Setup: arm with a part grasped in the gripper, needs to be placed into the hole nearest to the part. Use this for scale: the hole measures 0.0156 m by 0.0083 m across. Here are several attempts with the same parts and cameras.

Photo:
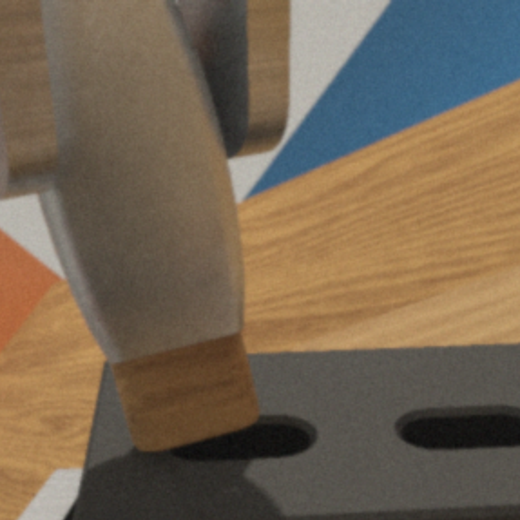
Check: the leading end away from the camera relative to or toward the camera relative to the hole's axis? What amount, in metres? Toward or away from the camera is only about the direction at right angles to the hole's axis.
toward, 0.0007 m
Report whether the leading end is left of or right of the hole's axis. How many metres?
left, 0.0045 m

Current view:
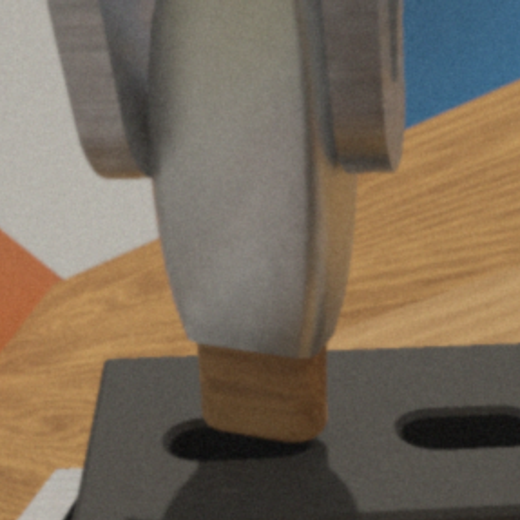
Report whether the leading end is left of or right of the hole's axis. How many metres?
right, 0.0027 m

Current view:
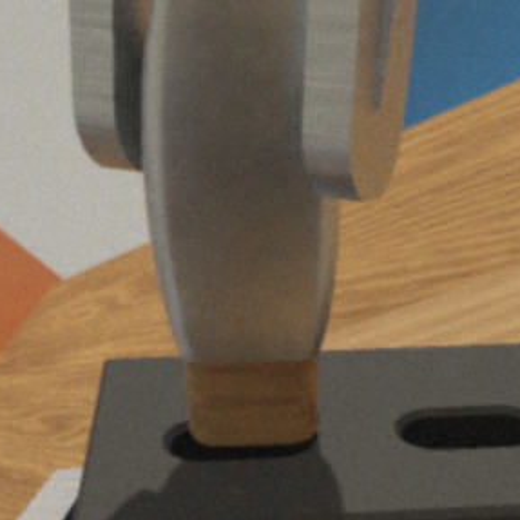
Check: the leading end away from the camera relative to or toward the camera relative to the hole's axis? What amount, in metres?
away, 0.0007 m
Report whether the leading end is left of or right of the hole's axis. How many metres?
right, 0.0016 m

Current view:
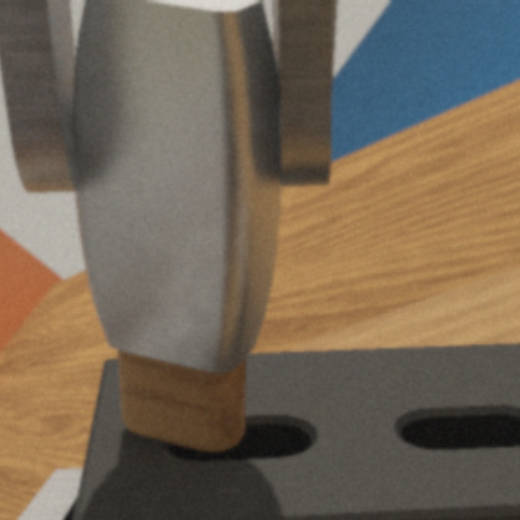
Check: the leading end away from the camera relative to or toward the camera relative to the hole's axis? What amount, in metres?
away, 0.0018 m
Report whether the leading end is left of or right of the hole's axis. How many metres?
left, 0.0062 m

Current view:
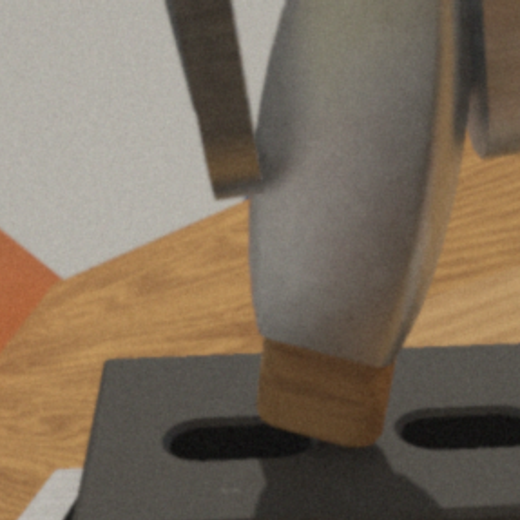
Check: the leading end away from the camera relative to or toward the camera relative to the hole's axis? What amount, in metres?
toward, 0.0016 m
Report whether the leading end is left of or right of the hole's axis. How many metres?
right, 0.0086 m

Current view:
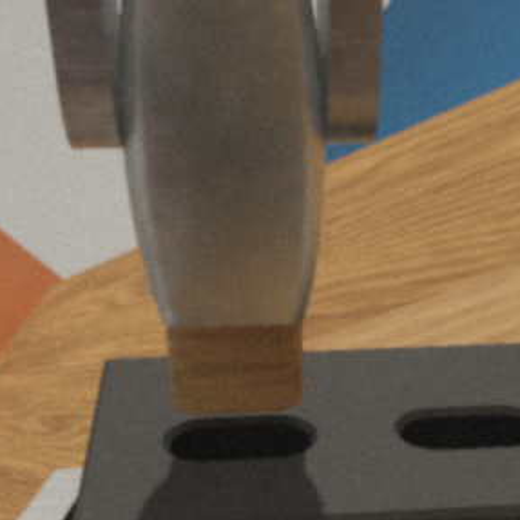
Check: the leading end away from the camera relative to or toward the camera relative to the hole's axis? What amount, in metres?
0.0000 m
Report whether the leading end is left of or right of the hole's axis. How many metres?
0.0000 m

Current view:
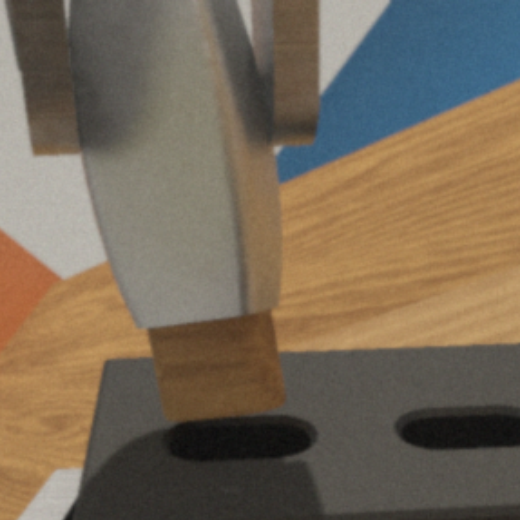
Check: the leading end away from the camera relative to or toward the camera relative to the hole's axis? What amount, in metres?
away, 0.0008 m
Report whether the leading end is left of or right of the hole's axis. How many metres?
left, 0.0015 m

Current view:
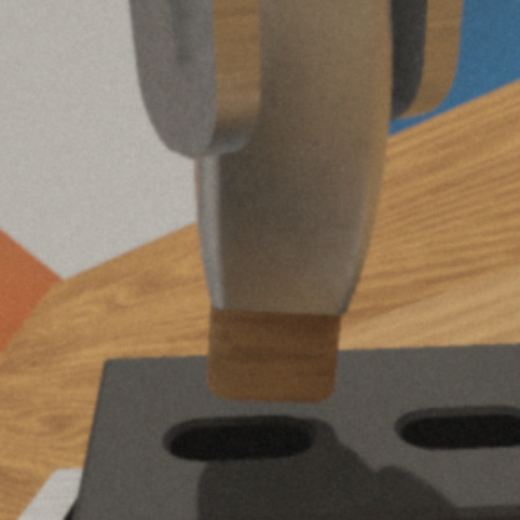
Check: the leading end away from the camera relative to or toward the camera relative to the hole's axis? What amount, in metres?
away, 0.0029 m
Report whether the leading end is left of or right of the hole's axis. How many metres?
right, 0.0035 m
